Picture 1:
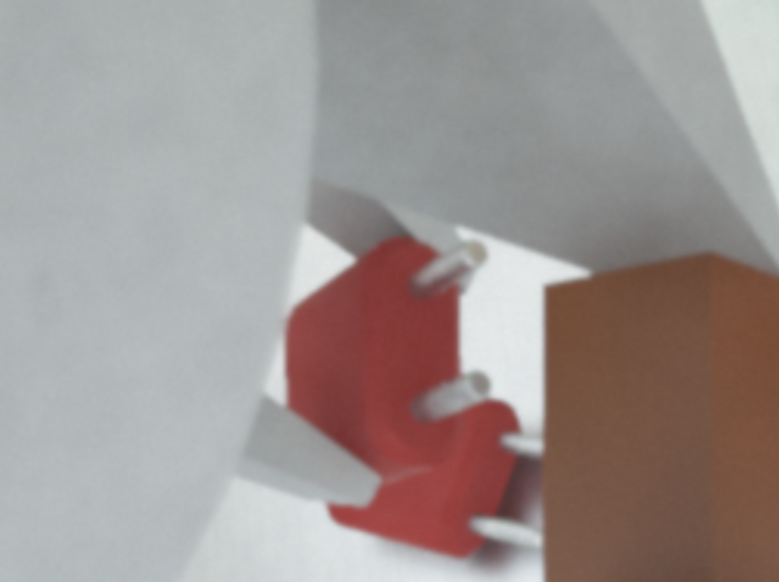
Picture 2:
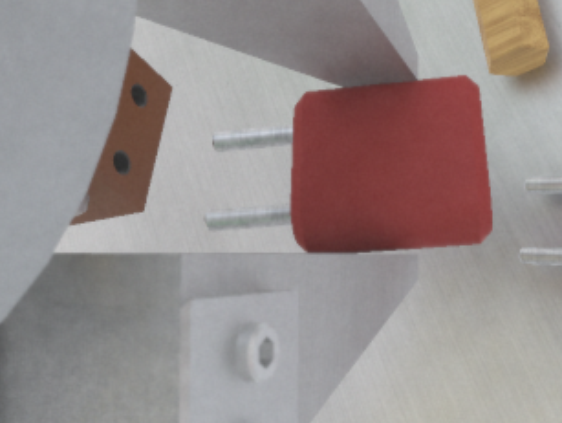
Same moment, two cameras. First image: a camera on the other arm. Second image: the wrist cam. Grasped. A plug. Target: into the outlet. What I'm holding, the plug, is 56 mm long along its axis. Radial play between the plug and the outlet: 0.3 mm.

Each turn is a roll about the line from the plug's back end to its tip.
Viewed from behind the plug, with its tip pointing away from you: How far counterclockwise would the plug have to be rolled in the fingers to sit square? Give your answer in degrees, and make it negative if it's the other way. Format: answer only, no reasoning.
25

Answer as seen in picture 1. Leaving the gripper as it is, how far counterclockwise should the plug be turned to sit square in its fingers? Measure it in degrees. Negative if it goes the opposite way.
-25

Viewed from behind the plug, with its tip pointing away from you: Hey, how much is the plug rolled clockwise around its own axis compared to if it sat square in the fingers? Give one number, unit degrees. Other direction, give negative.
25
